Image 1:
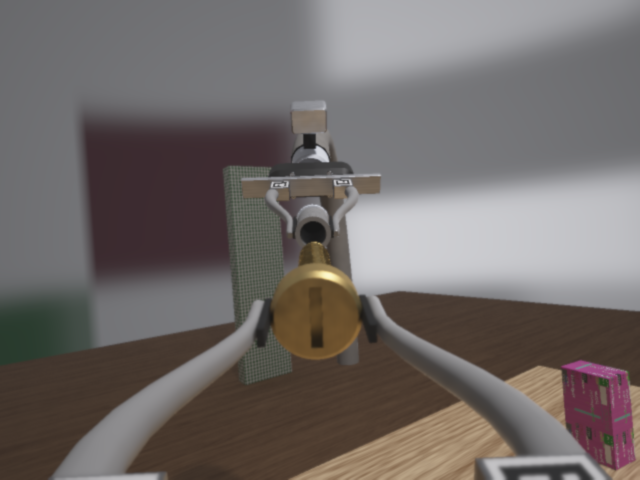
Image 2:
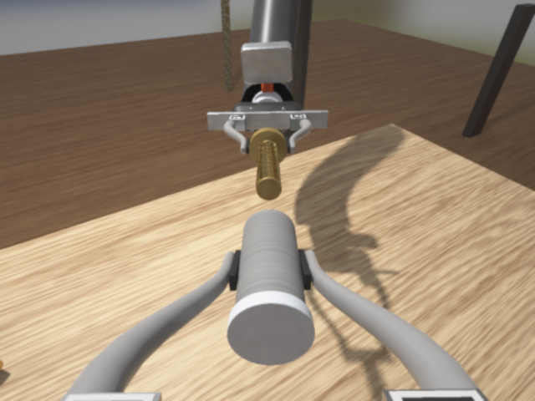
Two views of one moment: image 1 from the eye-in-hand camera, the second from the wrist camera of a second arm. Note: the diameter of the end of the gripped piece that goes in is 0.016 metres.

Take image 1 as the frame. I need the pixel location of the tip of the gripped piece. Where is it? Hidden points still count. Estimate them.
(313, 256)

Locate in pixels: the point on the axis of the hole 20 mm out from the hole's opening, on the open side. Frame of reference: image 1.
(313, 239)

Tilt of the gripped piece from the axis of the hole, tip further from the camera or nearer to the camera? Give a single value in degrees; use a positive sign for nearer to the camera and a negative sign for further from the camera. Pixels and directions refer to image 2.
0.0

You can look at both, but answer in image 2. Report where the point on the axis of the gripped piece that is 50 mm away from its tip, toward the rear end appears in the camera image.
(268, 160)

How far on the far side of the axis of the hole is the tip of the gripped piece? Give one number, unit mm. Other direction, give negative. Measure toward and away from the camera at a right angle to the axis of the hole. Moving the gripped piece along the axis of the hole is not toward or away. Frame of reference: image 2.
3

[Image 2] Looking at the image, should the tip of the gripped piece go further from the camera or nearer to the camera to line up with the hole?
Nearer

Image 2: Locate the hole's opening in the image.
(269, 231)

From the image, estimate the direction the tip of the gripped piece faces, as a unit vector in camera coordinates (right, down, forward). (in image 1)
[-0.02, -0.19, 0.98]

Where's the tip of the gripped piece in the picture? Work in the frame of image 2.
(268, 189)

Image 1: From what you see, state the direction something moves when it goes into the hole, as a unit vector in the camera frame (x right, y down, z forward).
[-0.02, -0.19, 0.98]

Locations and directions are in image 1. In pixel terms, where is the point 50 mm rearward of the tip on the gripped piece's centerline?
(314, 284)

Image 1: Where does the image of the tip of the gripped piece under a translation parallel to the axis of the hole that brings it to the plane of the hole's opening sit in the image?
(313, 238)

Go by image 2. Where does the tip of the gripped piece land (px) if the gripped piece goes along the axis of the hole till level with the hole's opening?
(269, 237)

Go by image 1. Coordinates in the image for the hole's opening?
(313, 234)

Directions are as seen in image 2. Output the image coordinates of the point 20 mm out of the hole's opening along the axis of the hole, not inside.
(269, 210)
